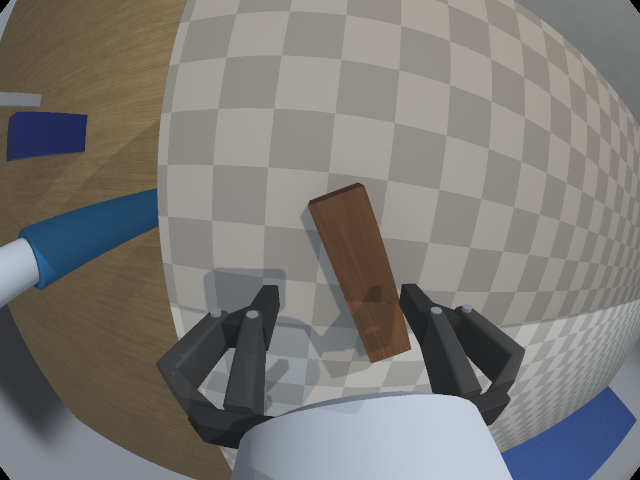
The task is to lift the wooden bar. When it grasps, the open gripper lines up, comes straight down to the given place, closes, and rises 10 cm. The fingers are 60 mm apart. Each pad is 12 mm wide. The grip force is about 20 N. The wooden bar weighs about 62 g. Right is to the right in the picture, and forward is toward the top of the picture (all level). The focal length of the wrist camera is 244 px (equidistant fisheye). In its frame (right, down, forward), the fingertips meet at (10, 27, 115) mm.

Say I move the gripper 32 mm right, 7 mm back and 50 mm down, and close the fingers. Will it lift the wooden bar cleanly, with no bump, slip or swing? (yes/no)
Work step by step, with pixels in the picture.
Open fingertips: (338, 268) and (420, 266)
Their height above the table: 8 mm
Way in: a finger hits the wooden bar at (340, 269).
Answer: no

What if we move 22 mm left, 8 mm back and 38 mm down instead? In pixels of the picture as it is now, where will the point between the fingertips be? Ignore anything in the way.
(301, 276)

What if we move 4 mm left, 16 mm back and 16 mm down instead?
(330, 306)
